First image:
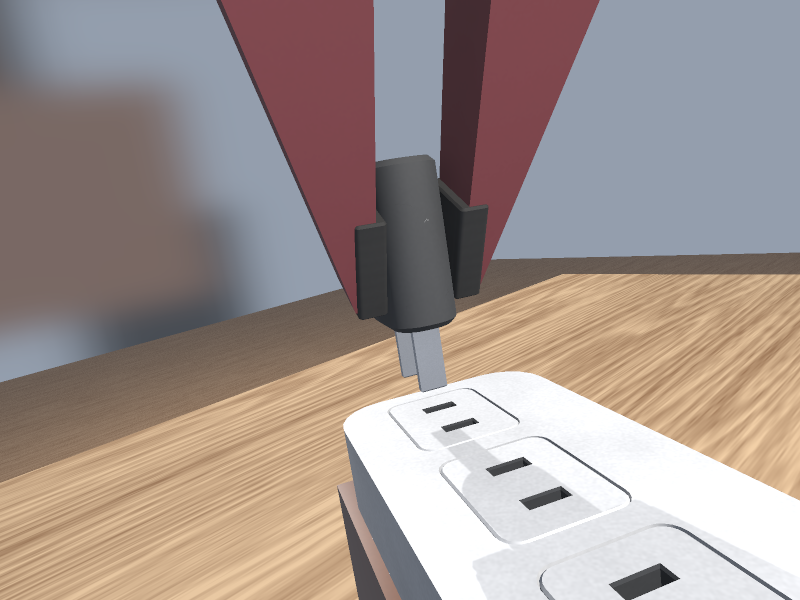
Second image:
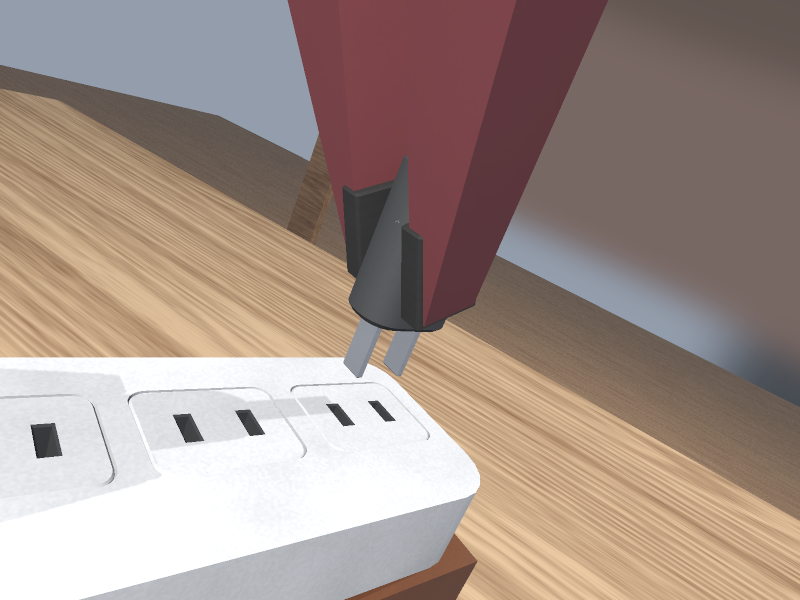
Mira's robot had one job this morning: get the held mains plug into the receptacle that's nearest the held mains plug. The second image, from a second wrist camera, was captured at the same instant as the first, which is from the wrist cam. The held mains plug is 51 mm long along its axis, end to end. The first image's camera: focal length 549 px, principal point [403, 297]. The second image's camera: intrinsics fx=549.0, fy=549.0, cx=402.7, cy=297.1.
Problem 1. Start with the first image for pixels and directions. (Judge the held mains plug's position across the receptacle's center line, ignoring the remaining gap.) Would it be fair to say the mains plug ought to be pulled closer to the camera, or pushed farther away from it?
pulled
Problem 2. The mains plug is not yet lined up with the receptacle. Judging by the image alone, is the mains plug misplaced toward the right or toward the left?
Toward the left
